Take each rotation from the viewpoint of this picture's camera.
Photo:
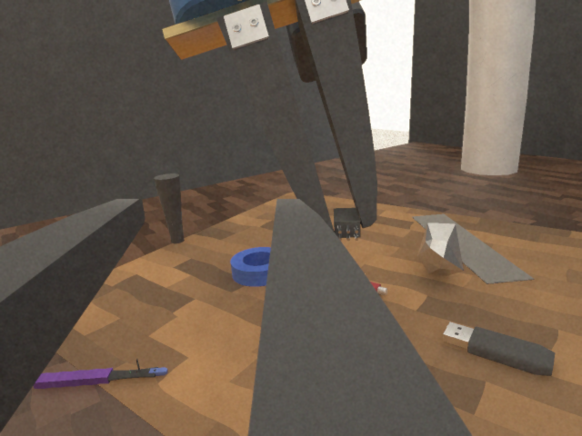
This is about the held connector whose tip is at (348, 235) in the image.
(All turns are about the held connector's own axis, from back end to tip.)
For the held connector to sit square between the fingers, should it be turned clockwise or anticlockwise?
anticlockwise
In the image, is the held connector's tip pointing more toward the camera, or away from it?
toward
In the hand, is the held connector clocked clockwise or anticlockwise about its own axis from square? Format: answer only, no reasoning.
clockwise
